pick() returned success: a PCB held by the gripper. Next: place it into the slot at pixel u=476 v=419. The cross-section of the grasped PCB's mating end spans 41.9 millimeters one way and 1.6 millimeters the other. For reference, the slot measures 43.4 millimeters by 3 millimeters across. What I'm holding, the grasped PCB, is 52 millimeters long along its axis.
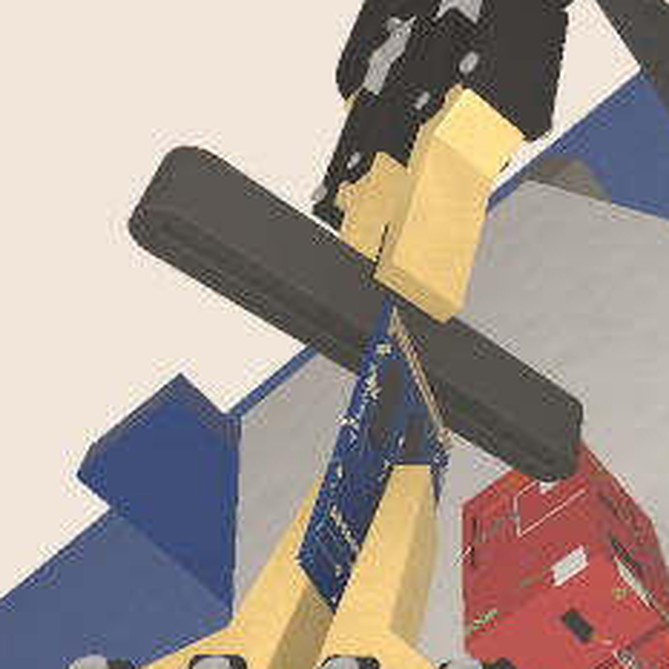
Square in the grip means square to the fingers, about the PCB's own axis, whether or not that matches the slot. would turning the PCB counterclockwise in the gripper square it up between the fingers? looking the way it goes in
no

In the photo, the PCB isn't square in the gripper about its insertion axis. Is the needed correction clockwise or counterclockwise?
Clockwise

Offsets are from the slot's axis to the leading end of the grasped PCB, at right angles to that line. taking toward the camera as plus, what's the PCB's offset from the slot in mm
+14.3 mm

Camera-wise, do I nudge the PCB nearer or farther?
farther

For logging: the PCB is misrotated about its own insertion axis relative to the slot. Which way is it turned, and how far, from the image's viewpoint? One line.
clockwise 36 degrees

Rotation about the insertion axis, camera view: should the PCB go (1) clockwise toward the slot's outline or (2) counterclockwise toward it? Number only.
2

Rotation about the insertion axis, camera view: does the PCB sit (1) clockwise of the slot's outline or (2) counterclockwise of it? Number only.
1

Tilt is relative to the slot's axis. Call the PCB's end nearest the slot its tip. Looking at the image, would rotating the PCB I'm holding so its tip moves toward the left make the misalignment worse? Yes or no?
No

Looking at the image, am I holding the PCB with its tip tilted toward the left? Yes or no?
No

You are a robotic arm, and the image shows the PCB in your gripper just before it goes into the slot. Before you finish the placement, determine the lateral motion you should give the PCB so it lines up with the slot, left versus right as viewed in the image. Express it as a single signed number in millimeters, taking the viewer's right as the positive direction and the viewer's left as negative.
+12.3 mm

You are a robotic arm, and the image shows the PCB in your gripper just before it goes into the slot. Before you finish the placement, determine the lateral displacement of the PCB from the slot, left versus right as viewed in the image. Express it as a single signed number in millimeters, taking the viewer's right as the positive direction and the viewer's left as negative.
-12.3 mm
